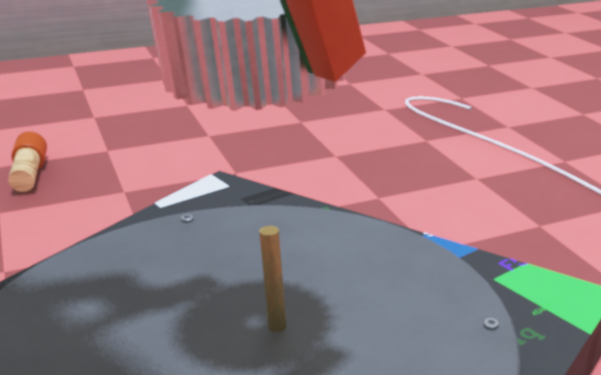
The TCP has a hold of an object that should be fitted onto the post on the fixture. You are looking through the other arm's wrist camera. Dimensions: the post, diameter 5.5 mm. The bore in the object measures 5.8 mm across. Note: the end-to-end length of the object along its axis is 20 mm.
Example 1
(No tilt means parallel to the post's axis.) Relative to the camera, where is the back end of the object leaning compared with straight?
Toward the camera
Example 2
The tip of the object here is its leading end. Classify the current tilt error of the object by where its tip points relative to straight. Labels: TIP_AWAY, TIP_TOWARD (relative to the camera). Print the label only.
TIP_AWAY
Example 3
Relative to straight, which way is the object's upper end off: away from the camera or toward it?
Its upper end is off toward the camera.
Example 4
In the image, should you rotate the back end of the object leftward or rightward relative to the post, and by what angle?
Rightward, 2°
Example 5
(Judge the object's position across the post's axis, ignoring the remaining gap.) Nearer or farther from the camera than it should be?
farther
